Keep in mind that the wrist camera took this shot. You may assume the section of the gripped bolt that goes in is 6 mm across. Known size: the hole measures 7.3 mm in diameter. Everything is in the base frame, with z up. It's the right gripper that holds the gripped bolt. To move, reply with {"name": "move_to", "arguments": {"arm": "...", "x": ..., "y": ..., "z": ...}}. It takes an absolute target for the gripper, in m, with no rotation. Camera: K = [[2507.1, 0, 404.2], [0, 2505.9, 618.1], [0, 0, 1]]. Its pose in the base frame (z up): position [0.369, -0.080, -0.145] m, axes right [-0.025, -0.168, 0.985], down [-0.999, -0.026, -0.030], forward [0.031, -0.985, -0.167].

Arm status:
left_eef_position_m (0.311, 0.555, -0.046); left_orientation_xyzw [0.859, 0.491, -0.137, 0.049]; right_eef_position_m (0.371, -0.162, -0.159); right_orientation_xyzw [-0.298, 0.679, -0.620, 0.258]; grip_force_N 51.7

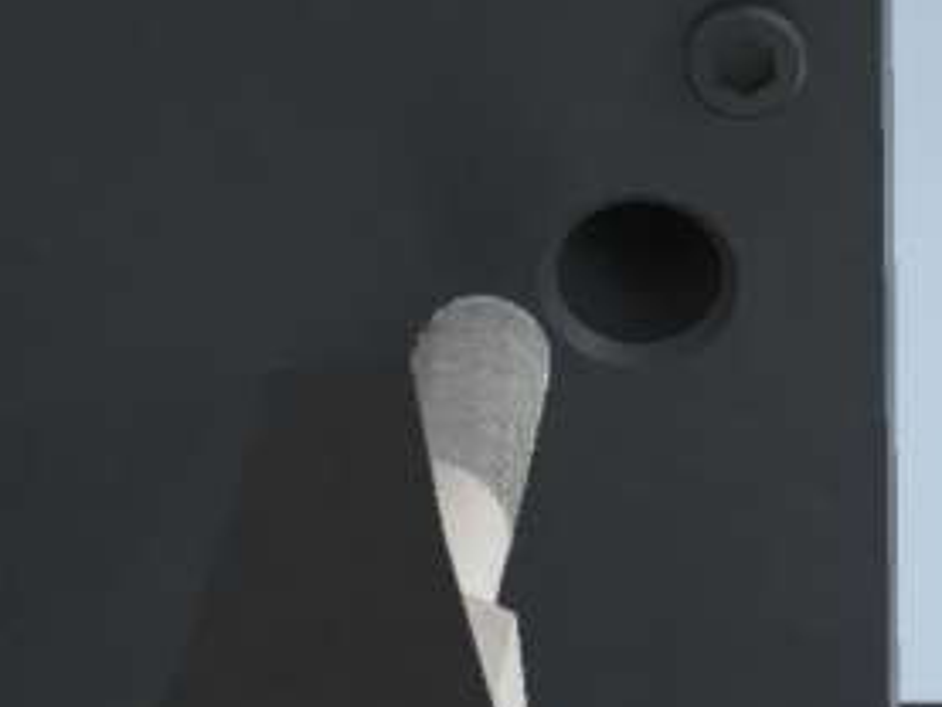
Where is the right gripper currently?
(0.371, -0.162, -0.159)
